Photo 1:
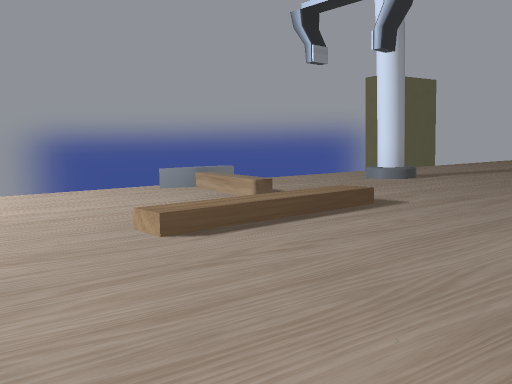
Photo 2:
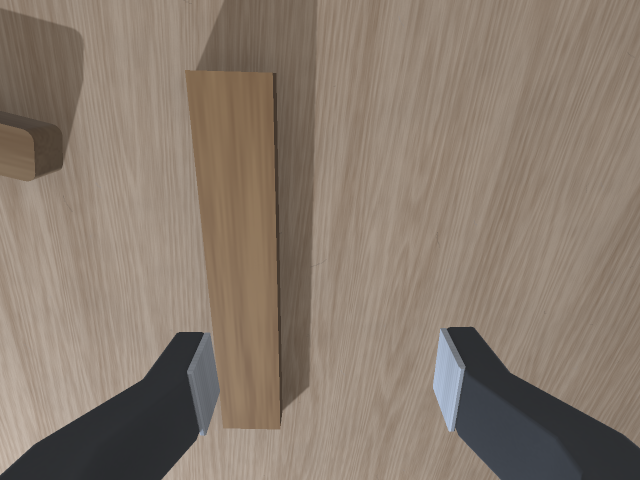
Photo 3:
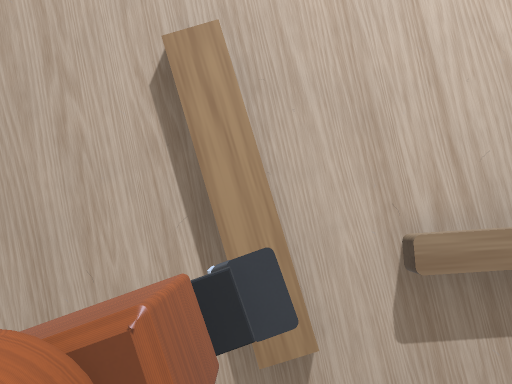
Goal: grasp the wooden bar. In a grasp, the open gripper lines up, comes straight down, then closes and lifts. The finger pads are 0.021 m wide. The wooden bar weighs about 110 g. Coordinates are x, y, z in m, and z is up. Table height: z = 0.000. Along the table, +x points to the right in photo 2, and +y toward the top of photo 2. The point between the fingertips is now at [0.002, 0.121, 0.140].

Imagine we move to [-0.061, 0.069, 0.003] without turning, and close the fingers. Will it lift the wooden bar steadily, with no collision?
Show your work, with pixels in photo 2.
Open fingertips: [183, 281] and [275, 279]
Their height above the table: 0.003 m
Way in: a finger hits the wooden bar at [272, 276].
Answer: No
